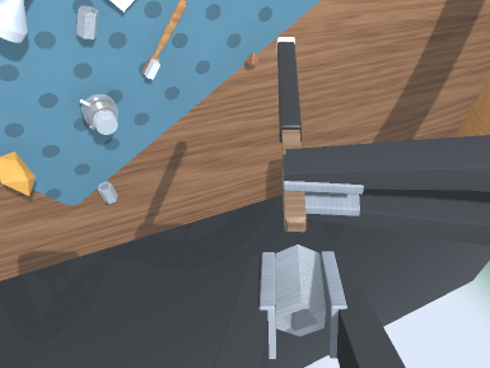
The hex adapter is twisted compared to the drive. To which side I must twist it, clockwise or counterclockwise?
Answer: Clockwise
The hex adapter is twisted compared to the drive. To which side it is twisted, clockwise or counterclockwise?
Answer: Counterclockwise
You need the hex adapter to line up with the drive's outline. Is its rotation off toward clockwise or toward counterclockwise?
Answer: It's off toward counterclockwise.
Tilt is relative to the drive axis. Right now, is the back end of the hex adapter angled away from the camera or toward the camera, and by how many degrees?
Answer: Toward the camera, 6 degrees
